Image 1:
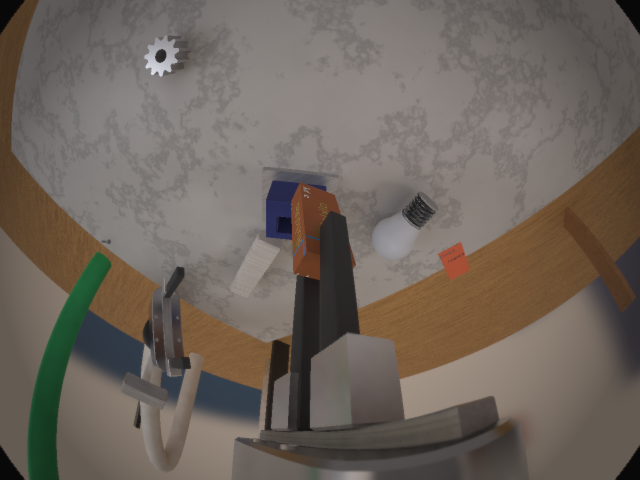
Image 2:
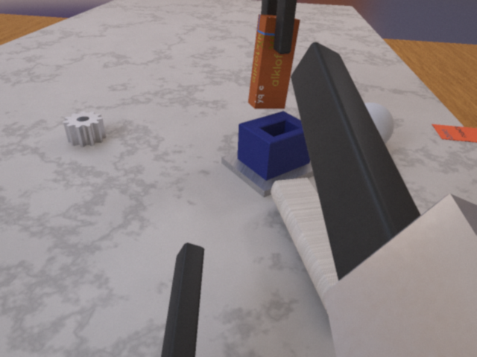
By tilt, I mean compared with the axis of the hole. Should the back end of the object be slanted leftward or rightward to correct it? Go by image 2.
It should be slanted leftward.
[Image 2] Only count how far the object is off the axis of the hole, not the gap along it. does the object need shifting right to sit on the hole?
yes
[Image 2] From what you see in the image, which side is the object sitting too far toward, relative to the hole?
The left
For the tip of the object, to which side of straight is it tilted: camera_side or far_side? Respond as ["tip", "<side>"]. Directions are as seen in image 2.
["tip", "camera_side"]
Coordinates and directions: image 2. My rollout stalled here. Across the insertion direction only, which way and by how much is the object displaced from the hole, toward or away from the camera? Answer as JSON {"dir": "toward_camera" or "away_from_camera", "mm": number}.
{"dir": "away_from_camera", "mm": 32.5}
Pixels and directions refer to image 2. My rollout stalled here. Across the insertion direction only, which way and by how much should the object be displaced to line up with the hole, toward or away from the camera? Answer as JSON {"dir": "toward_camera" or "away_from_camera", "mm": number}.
{"dir": "toward_camera", "mm": 32.5}
